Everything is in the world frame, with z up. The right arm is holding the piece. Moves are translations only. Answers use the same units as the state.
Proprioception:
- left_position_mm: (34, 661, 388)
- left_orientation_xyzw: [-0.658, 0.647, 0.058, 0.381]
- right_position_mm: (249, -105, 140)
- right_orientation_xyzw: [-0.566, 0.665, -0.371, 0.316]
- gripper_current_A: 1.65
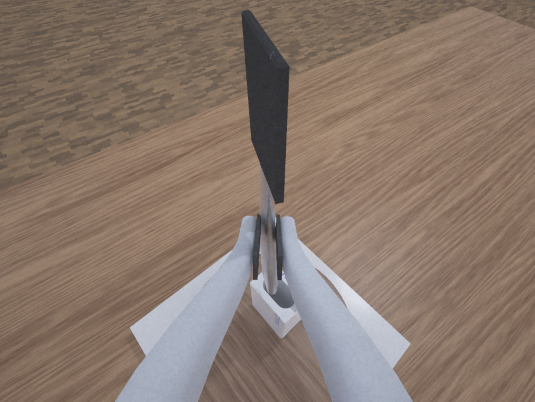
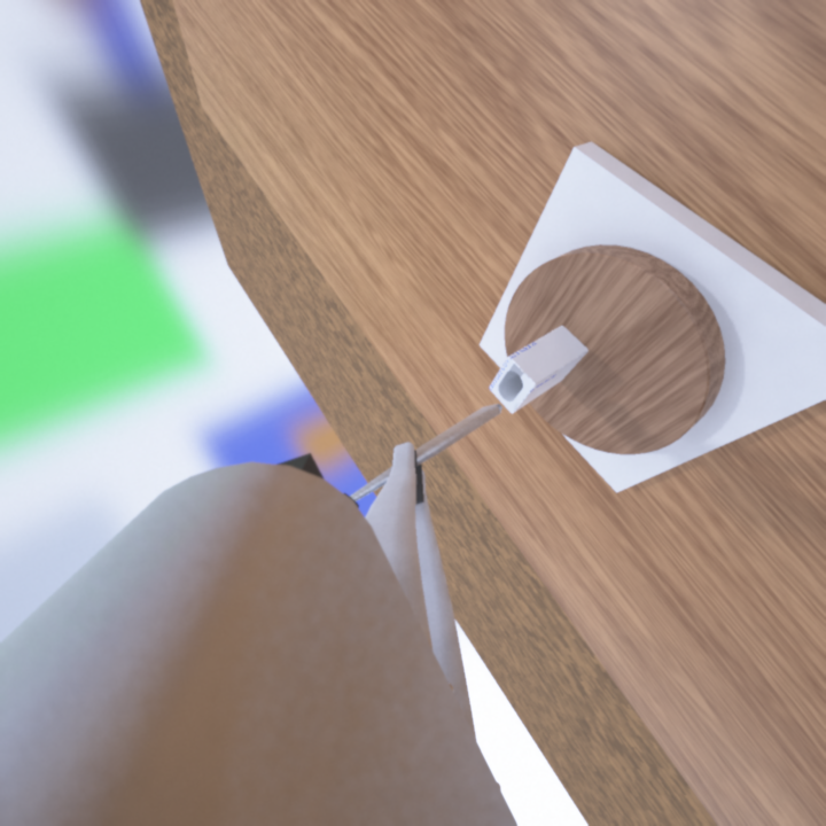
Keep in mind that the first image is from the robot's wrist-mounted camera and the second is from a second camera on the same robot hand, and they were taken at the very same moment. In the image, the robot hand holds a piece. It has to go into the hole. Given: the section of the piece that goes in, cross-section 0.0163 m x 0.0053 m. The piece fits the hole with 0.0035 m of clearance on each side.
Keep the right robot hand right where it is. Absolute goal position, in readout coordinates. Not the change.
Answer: (249, -105, 140)
